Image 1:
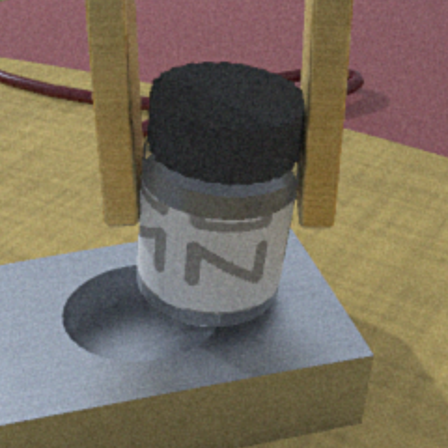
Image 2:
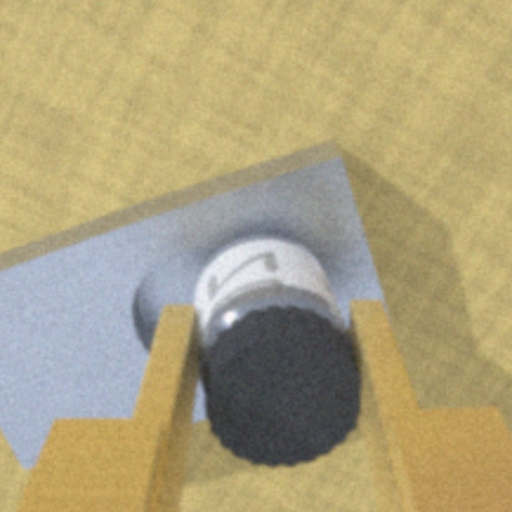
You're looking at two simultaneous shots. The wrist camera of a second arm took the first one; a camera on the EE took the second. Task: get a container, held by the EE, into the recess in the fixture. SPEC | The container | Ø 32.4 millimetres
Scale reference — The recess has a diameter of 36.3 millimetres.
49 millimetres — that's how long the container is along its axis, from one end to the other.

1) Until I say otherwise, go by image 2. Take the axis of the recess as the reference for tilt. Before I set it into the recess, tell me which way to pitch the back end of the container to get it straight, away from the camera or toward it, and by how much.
Toward the camera by 2.7°
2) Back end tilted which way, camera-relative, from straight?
Away from the camera.
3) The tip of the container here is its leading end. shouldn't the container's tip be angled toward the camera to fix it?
no
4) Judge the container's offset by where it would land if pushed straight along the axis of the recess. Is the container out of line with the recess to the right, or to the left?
right
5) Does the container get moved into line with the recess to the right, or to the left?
left
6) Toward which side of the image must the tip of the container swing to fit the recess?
Right
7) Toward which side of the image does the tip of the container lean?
Left
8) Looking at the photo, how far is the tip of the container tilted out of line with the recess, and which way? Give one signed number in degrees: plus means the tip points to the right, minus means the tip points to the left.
-6.0°
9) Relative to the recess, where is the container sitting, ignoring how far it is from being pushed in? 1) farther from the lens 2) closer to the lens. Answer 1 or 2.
2
